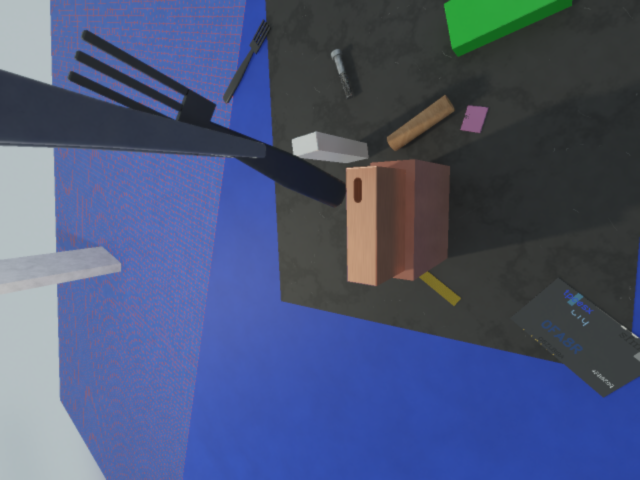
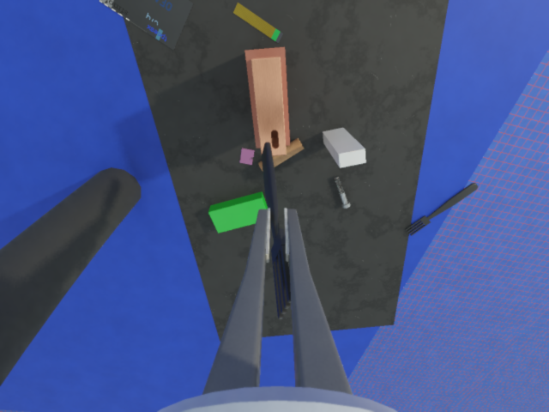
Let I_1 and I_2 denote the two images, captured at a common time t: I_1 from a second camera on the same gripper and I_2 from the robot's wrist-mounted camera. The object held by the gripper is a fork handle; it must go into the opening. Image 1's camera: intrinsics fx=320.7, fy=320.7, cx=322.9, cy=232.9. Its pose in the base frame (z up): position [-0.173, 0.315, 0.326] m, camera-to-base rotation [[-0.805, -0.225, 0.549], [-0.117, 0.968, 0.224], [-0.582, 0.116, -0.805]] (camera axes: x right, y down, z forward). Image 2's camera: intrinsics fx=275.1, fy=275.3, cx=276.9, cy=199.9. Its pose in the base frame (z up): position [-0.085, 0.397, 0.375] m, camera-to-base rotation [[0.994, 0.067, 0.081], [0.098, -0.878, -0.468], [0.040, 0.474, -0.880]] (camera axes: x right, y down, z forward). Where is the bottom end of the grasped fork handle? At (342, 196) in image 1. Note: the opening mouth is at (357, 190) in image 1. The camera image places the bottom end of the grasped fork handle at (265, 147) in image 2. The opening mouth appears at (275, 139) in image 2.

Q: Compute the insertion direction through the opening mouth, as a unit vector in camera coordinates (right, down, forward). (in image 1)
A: [0.58, -0.12, 0.81]

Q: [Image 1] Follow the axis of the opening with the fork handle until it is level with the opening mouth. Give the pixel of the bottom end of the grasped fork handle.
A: (368, 195)

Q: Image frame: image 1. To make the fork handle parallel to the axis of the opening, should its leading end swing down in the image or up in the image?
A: Up

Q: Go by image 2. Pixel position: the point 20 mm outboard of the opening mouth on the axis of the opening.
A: (275, 146)

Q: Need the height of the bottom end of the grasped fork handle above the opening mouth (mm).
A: 31.0 mm

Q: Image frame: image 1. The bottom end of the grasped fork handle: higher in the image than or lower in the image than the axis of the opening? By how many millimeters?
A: Lower, 3.5 mm

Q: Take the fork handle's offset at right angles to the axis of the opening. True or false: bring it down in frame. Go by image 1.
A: False

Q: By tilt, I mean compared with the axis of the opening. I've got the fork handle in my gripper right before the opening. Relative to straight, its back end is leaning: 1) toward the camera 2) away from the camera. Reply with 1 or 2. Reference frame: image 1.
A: 2

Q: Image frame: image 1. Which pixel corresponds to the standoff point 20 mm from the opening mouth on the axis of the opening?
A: (341, 190)

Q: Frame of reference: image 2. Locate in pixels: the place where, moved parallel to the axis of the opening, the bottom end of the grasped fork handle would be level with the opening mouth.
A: (265, 136)

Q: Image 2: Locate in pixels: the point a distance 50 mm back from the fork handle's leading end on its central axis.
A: (271, 193)

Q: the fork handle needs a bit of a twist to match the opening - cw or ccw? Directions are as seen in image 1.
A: ccw

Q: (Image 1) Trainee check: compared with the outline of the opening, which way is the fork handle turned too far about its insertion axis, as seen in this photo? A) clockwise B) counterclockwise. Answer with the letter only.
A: A

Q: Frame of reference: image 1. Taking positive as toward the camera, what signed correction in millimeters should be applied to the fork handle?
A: -7.8 mm

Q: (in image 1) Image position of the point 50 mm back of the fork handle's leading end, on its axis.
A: (278, 165)

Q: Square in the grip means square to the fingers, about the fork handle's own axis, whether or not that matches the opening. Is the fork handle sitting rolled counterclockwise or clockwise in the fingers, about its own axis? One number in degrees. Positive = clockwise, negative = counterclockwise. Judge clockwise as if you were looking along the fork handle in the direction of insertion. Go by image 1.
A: 14

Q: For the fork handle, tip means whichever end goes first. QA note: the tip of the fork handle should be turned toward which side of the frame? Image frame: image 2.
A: Right

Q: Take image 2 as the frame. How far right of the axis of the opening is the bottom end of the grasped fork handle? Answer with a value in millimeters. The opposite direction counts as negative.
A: -7.9

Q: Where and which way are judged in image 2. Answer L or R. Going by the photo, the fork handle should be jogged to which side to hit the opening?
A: R
